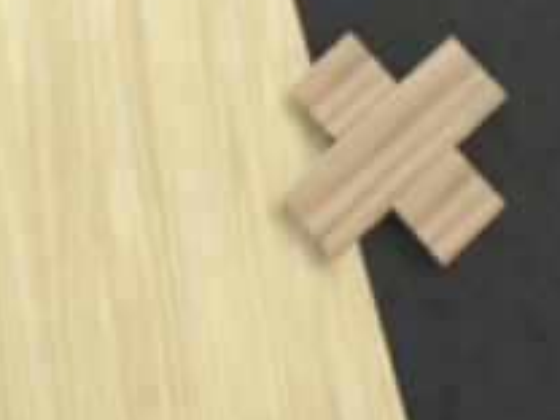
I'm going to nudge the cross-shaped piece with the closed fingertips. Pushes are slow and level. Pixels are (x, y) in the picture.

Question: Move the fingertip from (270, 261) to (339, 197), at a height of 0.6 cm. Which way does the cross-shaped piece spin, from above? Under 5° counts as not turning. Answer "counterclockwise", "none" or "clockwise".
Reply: none
